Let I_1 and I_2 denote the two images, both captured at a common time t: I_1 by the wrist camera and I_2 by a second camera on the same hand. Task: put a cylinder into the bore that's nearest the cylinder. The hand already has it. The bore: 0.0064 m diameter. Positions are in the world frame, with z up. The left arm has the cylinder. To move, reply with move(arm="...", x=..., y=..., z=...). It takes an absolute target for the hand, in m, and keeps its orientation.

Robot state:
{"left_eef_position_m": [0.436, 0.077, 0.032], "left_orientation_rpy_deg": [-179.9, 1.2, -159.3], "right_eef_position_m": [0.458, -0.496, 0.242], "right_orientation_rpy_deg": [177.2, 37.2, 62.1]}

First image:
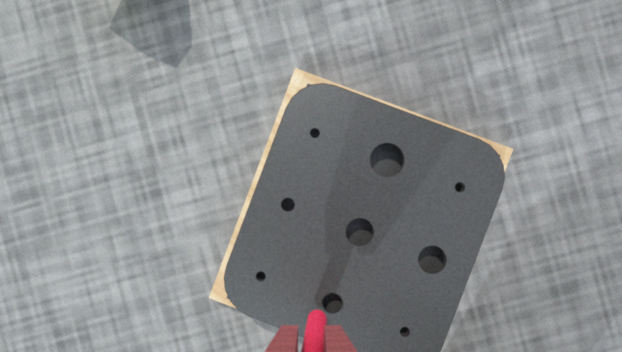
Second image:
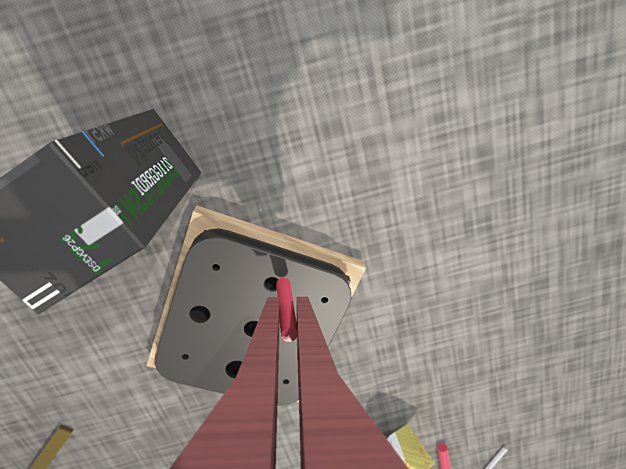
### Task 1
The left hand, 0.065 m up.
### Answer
move(arm="left", x=0.436, y=0.077, z=0.097)
